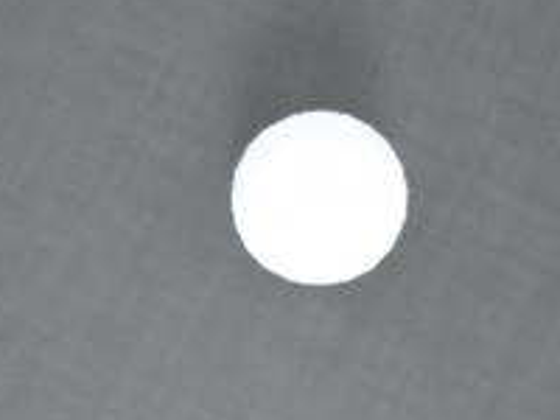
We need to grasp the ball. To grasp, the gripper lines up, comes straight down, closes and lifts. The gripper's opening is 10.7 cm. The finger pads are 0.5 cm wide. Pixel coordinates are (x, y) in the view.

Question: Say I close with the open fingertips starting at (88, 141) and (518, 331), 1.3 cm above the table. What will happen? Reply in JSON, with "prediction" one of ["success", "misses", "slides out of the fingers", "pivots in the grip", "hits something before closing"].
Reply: {"prediction": "success"}
